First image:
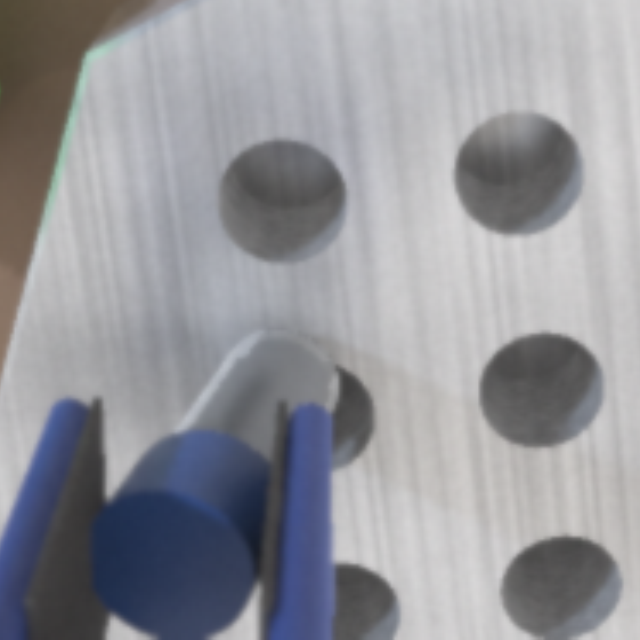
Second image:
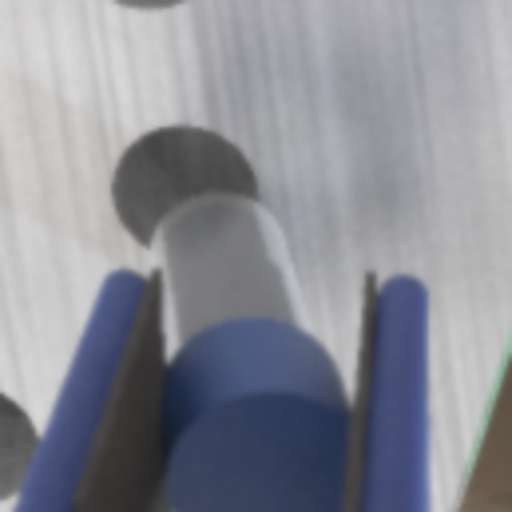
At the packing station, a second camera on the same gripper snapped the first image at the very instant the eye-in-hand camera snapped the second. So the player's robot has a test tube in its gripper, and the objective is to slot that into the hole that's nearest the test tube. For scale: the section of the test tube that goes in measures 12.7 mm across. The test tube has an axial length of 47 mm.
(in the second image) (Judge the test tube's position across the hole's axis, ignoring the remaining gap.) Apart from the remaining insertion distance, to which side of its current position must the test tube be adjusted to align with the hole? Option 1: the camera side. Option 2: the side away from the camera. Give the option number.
1

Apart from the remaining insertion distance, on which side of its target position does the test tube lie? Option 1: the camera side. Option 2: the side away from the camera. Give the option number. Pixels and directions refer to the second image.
2

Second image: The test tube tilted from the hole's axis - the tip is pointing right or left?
Left

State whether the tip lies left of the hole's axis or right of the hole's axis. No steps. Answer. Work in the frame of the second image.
Right

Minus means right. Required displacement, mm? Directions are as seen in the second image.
4.4 mm
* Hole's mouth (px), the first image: (311,418)
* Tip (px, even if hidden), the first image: (283,379)
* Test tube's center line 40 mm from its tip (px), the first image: (188,534)
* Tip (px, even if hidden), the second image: (217,249)
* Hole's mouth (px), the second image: (185,193)
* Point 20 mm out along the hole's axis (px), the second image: (158,273)
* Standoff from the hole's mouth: 1.2 mm
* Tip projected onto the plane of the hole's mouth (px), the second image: (218,245)
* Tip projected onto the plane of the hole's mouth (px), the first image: (283,375)
